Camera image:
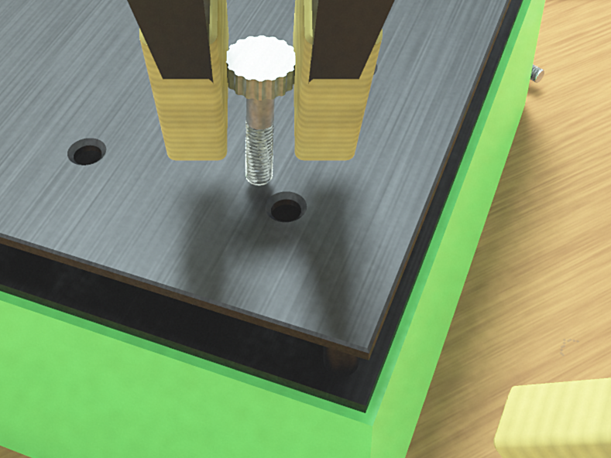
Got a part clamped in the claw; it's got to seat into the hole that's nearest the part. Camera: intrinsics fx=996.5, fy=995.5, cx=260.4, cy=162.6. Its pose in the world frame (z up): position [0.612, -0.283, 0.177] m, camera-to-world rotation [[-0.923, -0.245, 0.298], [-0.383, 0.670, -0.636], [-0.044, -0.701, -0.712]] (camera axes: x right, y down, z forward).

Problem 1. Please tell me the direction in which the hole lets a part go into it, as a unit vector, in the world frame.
[0.00, 0.00, -1.00]
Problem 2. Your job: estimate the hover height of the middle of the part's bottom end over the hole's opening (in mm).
2 mm
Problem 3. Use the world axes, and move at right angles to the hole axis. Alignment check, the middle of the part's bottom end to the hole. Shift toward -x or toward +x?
-x
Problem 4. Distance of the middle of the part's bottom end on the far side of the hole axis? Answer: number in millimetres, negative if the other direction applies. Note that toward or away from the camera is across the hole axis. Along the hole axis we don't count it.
4
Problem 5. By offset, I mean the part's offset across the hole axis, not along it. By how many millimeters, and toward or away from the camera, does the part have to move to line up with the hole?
4 mm toward the camera.
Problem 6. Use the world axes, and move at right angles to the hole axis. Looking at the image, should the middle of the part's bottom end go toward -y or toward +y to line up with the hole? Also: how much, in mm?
+y, 2 mm
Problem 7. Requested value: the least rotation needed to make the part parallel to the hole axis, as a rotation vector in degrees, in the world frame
[-3, 2, 0]
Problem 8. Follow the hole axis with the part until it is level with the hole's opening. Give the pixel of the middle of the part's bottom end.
(259, 185)
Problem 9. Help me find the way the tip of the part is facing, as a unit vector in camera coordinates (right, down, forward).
[-0.02, 0.72, 0.69]
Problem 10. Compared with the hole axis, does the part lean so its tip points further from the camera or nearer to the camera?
Nearer
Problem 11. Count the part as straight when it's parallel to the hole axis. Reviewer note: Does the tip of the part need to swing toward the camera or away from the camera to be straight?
The tip needs to swing 2° away from the camera.
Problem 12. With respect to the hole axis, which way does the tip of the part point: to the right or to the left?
Left
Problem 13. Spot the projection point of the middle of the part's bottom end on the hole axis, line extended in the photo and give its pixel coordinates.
(285, 197)
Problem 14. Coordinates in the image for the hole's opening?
(285, 206)
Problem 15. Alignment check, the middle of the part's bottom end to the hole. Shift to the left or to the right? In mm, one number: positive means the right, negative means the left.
4
